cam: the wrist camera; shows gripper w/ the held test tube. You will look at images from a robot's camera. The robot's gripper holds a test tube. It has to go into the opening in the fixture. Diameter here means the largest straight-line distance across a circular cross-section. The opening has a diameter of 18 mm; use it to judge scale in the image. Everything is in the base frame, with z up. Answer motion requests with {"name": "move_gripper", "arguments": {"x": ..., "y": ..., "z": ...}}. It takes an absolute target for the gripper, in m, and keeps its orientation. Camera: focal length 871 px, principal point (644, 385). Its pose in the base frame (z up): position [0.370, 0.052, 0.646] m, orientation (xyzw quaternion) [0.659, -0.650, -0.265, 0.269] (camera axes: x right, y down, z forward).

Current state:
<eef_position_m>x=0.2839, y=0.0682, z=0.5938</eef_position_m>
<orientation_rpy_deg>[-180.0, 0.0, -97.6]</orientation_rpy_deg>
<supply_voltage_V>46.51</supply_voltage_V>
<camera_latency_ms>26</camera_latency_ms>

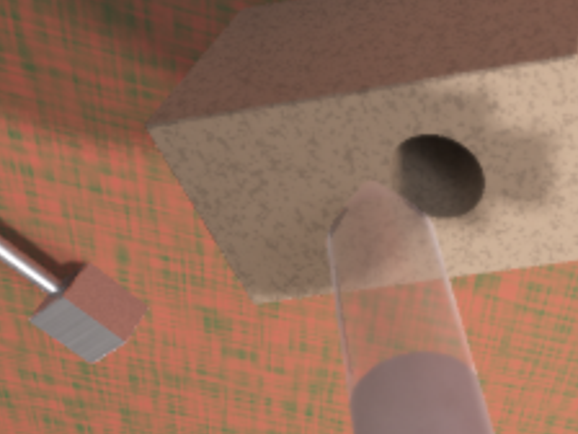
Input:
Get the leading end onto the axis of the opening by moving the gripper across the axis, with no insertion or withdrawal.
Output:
{"name": "move_gripper", "arguments": {"x": 0.2791, "y": 0.0597, "z": 0.5938}}
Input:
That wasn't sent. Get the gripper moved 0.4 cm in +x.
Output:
{"name": "move_gripper", "arguments": {"x": 0.2879, "y": 0.0682, "z": 0.5938}}
